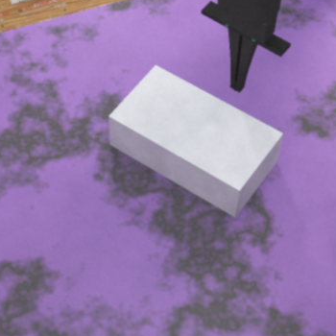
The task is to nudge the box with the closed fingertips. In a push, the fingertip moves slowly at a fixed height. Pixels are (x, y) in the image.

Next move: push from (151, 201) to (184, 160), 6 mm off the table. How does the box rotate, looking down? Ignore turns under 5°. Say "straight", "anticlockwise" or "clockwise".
straight
